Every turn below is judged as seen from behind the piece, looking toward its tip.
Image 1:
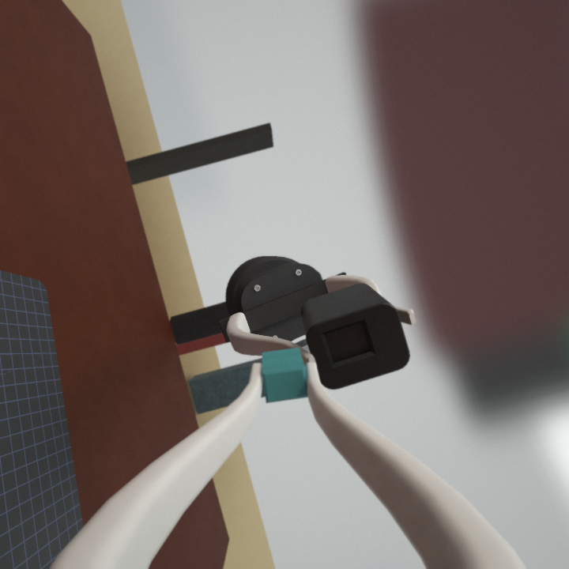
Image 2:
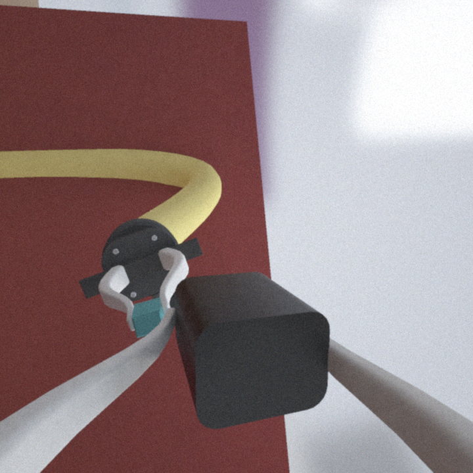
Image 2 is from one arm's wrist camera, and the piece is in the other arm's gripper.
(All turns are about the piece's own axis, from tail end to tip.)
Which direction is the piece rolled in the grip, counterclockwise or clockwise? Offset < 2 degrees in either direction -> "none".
Counterclockwise
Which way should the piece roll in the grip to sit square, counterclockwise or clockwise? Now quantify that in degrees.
Clockwise, 7 degrees
